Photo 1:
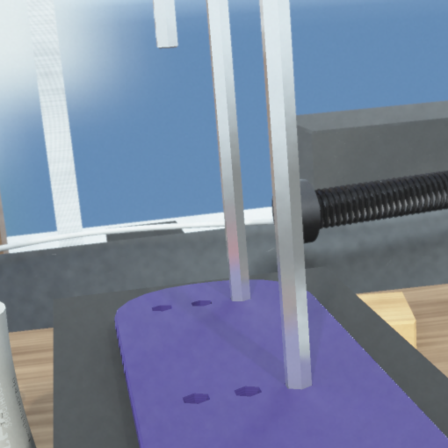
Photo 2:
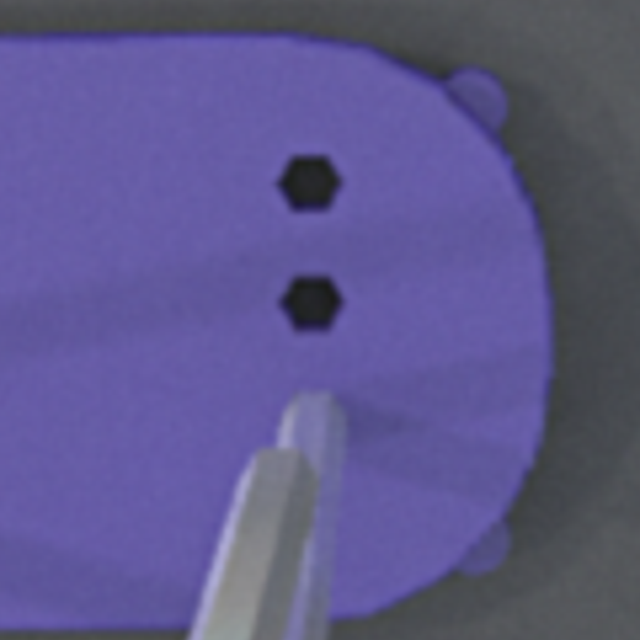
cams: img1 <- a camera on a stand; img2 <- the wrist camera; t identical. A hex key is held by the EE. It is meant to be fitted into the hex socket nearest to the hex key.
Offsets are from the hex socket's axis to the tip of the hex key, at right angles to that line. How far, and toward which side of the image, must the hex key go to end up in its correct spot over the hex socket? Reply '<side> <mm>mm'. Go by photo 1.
right 2.1mm
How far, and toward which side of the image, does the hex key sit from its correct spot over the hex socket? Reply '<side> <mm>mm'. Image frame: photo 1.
left 2.1mm
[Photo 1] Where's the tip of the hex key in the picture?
(167, 47)
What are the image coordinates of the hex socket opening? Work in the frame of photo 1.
(201, 303)
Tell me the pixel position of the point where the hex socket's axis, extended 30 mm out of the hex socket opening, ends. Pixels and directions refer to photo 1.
(188, 162)
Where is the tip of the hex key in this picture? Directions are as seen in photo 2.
(281, 480)
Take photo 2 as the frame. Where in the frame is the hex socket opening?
(312, 303)
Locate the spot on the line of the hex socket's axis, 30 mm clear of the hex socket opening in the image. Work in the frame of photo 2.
(296, 412)
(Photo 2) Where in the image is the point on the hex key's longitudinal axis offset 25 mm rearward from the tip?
(242, 619)
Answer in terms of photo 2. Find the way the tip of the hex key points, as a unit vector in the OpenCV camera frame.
[0.04, -0.22, 0.98]
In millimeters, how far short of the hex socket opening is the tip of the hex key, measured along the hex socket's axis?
52.9 mm
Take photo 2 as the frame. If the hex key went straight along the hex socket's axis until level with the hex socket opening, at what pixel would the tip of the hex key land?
(312, 274)
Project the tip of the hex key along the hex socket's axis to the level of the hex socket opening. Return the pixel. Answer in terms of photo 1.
(191, 304)
